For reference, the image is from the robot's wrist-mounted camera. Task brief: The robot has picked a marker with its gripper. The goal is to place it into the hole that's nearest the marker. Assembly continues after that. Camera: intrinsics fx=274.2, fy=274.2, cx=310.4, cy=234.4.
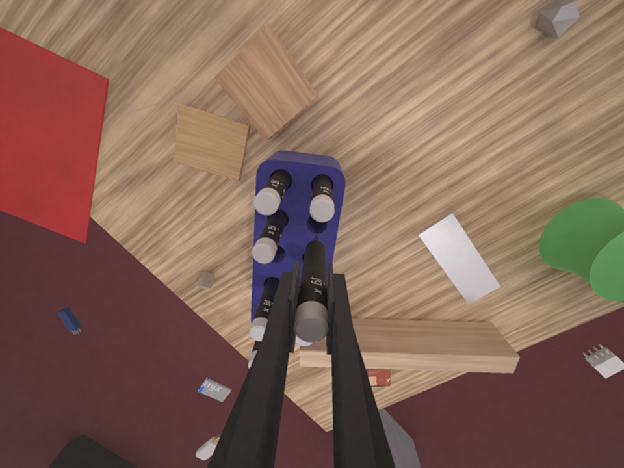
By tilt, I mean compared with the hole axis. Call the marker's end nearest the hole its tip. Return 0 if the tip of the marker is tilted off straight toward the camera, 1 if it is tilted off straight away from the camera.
1
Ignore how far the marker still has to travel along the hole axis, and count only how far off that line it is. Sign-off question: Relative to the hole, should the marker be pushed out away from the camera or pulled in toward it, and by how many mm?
In toward the camera, 3.0 mm
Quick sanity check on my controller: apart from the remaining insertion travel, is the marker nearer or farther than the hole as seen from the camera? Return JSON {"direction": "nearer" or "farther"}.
{"direction": "farther"}
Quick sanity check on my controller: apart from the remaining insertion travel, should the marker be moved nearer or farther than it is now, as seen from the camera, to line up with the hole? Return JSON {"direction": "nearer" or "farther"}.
{"direction": "nearer"}
